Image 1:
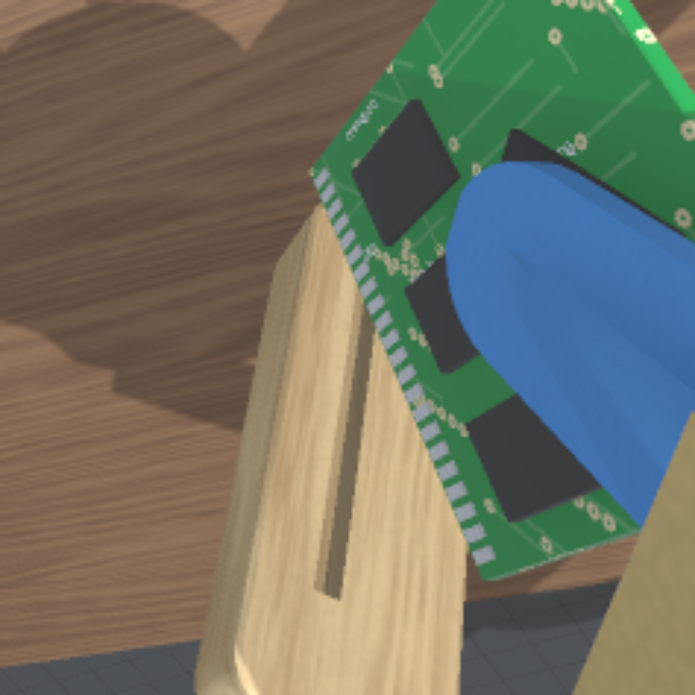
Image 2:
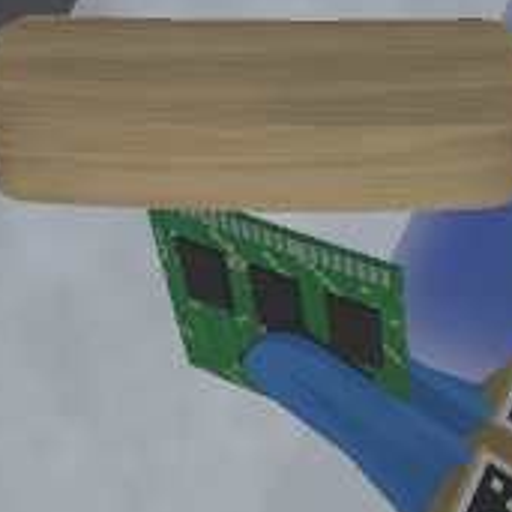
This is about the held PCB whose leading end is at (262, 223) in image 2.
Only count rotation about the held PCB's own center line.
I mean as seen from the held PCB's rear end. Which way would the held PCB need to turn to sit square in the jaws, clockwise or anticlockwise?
Clockwise

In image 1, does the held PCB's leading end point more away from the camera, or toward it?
Away

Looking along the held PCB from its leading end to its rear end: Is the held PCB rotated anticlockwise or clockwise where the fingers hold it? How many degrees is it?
Clockwise, 5 deg
